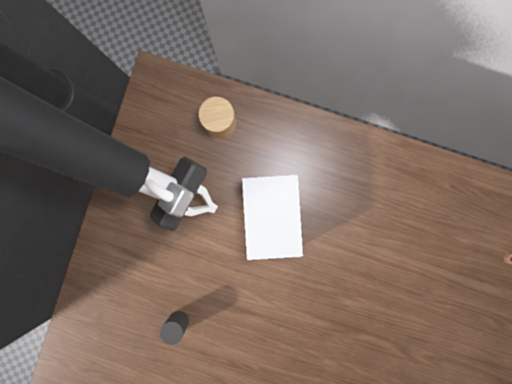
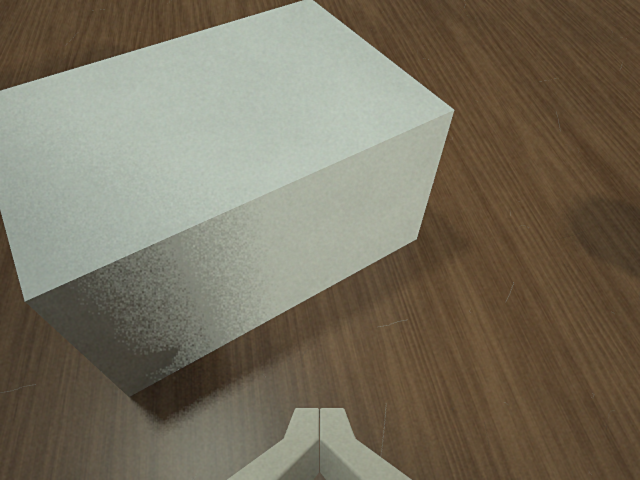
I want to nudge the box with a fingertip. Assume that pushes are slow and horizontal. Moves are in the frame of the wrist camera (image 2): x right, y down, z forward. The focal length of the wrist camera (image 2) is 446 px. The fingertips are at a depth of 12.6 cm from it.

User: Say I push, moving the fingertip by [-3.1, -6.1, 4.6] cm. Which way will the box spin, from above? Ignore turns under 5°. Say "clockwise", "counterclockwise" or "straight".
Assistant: straight

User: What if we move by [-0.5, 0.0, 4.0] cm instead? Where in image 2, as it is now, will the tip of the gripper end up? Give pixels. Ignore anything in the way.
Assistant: [306, 380]
